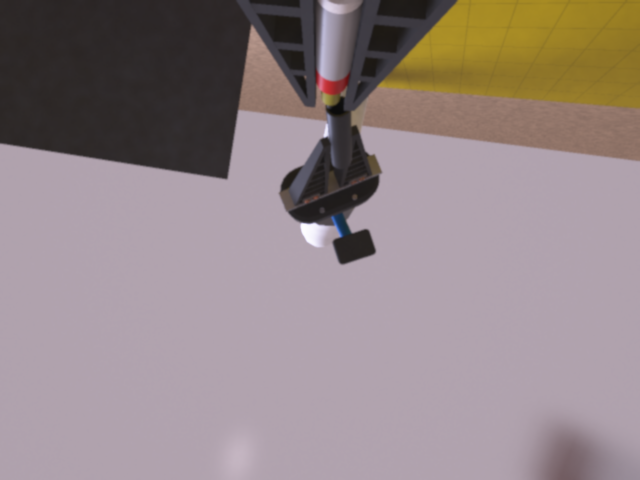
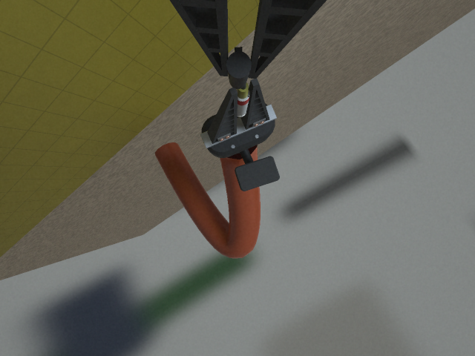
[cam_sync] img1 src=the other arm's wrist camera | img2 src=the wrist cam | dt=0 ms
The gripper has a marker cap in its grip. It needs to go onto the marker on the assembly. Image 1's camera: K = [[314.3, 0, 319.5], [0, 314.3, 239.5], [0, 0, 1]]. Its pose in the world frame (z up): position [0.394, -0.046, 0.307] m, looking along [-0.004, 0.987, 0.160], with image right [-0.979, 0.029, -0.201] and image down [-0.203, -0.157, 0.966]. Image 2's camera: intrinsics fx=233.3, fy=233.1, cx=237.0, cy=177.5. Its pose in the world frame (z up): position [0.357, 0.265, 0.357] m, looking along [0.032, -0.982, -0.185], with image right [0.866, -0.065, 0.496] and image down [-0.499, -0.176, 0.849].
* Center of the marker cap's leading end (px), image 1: [338, 106]
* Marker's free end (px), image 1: [329, 105]
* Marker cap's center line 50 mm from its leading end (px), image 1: [341, 159]
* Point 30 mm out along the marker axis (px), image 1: [327, 129]
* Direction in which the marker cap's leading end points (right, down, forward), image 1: [-0.10, -0.28, -0.96]
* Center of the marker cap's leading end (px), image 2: [237, 79]
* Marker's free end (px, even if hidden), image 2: [243, 81]
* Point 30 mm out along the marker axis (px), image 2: [246, 59]
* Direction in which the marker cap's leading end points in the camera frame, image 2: [-0.01, -0.26, 0.97]
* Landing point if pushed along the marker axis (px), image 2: [237, 81]
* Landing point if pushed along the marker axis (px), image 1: [338, 103]
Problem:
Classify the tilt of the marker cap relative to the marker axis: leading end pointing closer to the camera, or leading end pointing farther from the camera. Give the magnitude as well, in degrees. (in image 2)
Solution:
Farther, 15.8°
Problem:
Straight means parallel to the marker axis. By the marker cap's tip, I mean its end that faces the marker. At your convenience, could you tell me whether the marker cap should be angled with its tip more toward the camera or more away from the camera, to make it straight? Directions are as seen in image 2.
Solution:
Toward
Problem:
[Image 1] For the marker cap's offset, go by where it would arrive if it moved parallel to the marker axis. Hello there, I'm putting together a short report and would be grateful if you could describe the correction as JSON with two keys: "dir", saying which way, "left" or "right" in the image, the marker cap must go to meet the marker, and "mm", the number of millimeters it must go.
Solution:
{"dir": "left", "mm": 4.0}
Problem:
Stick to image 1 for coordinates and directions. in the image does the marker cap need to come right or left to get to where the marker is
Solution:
left
